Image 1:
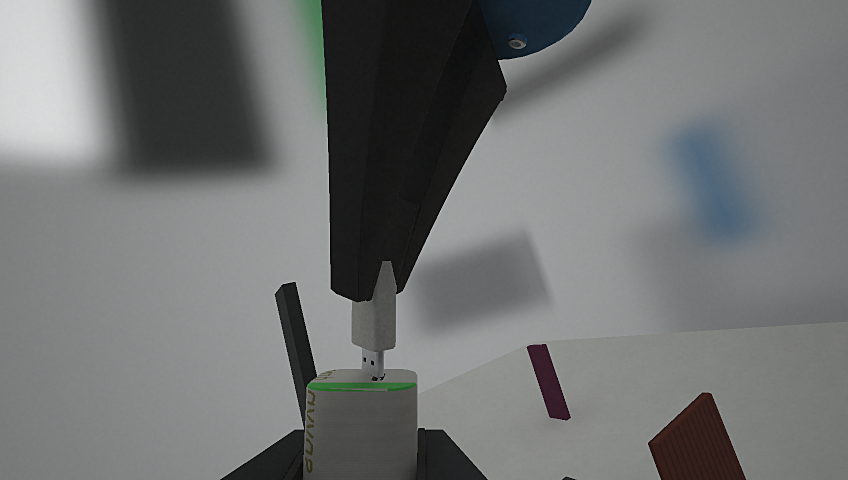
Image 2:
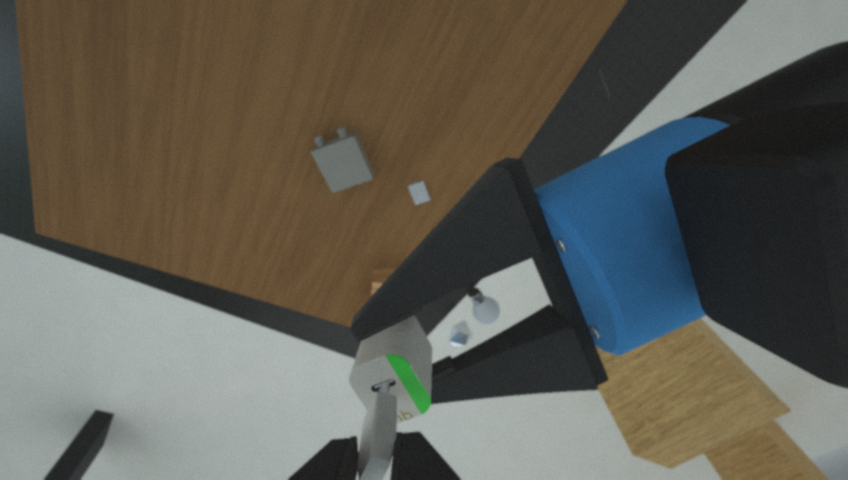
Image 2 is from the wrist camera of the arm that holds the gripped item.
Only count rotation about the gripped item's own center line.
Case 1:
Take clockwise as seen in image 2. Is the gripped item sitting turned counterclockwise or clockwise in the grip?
Clockwise

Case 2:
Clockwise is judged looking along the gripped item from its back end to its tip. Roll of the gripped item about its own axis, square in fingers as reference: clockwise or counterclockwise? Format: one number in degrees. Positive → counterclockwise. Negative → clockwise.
-28
